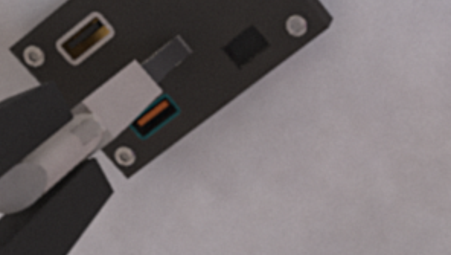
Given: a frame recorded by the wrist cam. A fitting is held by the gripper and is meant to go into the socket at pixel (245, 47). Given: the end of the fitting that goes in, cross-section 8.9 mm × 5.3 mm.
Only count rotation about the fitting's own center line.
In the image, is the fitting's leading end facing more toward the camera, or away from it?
away
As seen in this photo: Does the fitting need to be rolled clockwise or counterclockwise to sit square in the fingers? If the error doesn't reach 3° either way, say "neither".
clockwise
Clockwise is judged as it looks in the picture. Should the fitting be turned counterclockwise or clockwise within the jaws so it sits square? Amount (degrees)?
clockwise, 15°
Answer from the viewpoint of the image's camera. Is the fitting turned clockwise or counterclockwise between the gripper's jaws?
counterclockwise
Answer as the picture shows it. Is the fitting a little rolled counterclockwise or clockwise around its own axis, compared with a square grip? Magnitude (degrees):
counterclockwise, 15°
